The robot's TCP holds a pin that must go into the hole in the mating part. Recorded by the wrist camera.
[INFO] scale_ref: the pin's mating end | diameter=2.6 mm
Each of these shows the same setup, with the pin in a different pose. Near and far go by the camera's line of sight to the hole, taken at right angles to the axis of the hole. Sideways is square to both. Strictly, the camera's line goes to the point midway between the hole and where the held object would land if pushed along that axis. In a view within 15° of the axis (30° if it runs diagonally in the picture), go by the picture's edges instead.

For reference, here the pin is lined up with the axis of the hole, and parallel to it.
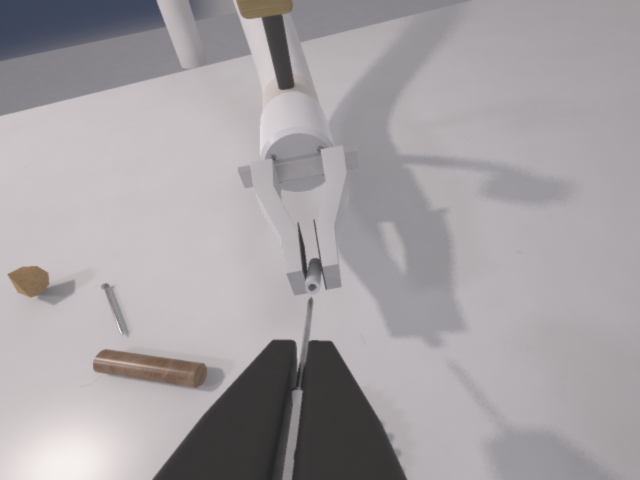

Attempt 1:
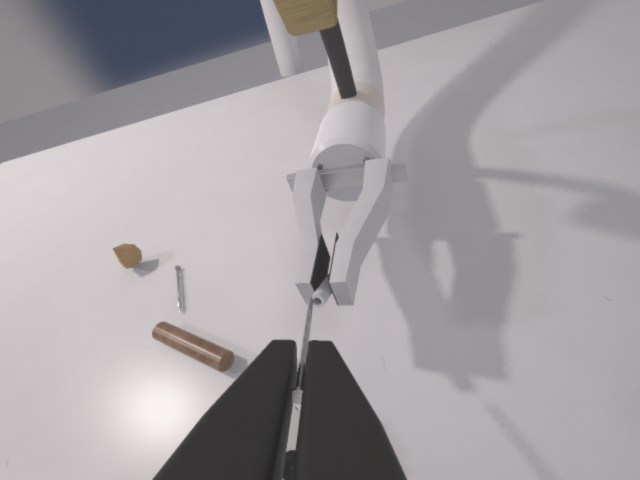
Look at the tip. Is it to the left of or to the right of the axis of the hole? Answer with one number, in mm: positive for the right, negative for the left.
-3.6
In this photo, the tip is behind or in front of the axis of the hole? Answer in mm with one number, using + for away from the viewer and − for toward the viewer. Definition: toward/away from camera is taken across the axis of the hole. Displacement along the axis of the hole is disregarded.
-5.2
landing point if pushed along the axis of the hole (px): [316, 290]

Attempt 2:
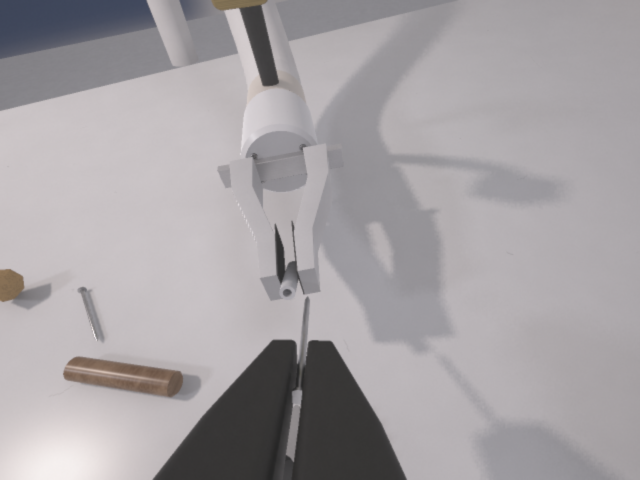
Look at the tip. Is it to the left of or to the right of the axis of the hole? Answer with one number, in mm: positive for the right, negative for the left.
9.4
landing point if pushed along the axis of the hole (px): [307, 296]

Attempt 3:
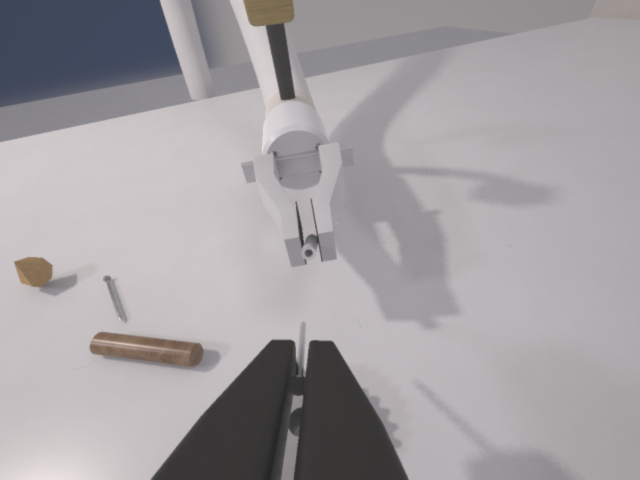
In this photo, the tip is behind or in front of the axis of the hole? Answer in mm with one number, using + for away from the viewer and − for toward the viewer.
26.5
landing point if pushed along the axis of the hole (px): [307, 301]

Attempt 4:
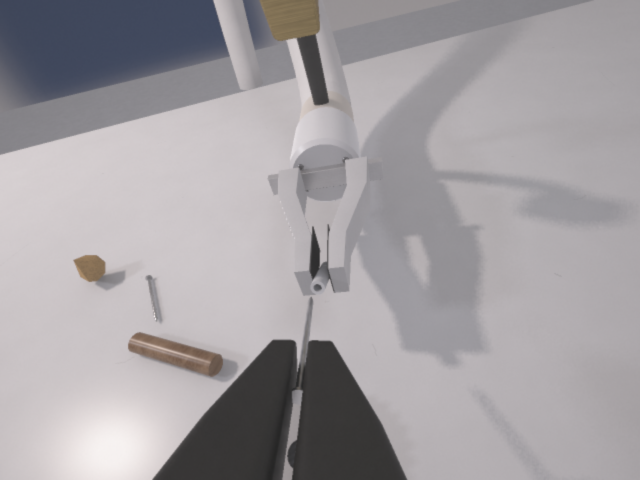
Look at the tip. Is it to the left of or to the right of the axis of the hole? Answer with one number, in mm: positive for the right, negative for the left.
-0.9
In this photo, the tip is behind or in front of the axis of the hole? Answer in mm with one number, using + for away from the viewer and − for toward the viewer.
-1.9
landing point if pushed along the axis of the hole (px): [317, 284]
